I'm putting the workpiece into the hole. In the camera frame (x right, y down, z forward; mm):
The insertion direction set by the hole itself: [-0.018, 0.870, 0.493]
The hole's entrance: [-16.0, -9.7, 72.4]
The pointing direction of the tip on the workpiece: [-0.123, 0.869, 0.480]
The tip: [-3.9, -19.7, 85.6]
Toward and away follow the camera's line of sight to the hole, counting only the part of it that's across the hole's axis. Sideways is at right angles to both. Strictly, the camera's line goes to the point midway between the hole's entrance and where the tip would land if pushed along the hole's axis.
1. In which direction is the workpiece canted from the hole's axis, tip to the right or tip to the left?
Left

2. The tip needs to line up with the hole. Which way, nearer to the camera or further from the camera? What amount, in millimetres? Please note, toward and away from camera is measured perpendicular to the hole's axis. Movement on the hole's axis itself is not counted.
15 mm nearer

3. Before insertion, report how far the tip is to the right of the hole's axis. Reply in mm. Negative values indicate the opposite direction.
14
